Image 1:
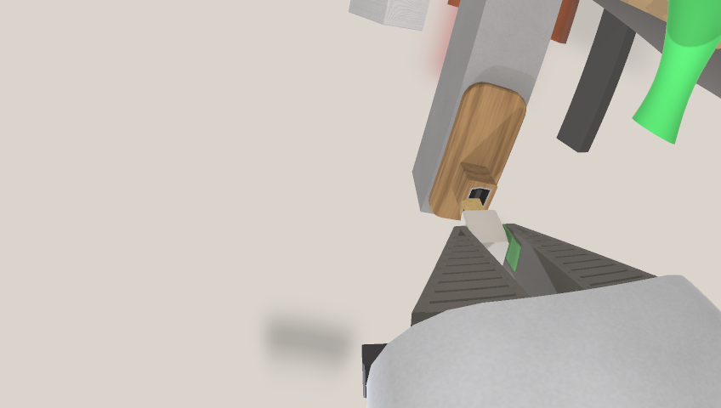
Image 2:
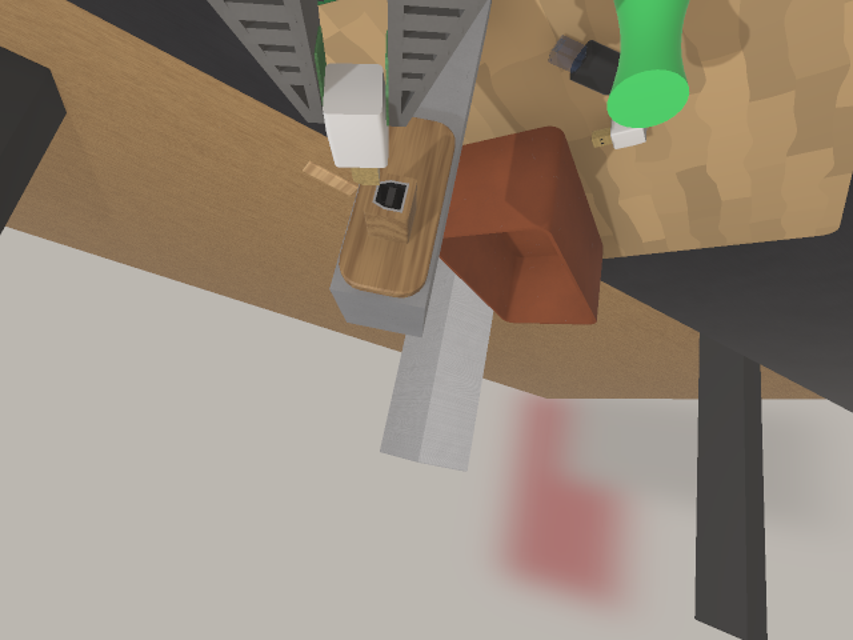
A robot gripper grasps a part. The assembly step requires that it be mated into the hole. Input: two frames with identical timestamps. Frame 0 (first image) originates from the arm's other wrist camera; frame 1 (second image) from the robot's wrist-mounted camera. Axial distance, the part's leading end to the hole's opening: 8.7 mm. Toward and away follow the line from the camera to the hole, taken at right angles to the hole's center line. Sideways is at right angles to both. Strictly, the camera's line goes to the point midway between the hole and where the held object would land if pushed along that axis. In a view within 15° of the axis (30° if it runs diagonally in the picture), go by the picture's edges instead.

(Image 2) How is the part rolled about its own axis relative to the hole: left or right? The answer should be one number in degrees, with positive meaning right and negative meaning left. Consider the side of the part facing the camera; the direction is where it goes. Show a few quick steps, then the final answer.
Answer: Across its tip, its midline runs from (353, 173) to (379, 173)
Matched to the hole, that would run from (354, 171) to (379, 176)
So it's rolled about 12° right
So: 12
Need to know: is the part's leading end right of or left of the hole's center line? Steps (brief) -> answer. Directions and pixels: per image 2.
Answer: Tip at (366, 173), hole at (390, 195)
Gap along the axis ≈ 8.7 mm
Pushed straight in, it lands at (369, 191)
Its miss has a component of 20.1 px left
Scale that way ≈ 3.32 px/mm
Offset = 20.1 / 3.32 = 6.1 mm
So: left
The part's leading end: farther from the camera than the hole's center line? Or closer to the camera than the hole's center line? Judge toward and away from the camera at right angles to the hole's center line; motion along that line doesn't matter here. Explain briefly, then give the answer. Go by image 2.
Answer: Image 2: tip at (366, 173), hole at (390, 195)
Image 1: tip at (469, 206), hole at (478, 197)
Let g be the gap along the axis, d the offset away from image 2's camera, and s the offset to the right in image 2
s ≈ -6.0 mm
In image 2 it looks 6.2 mm out along the axis: 0.54 g + 0.84 d + 0.03 s = 6.2
In image 1 it looks 2.0 mm out along the axis: 0.61 g - 0.74 d + 0.3 s = 2.0
Solving: g = 8.7 mm, d = 2.0 mm
So: farther
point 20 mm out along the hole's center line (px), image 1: (490, 226)
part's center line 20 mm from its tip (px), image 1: (481, 238)
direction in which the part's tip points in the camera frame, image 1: [0.02, -0.57, 0.82]
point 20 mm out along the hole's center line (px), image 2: (386, 151)
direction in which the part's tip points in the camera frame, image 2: [-0.04, 0.28, 0.96]
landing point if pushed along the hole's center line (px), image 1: (464, 194)
